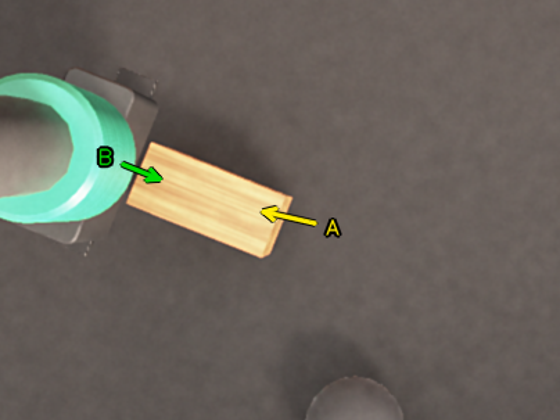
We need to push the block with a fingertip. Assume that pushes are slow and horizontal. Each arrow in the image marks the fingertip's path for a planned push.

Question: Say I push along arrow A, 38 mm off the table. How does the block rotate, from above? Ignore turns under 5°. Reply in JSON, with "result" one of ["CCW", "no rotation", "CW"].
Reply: {"result": "no rotation"}
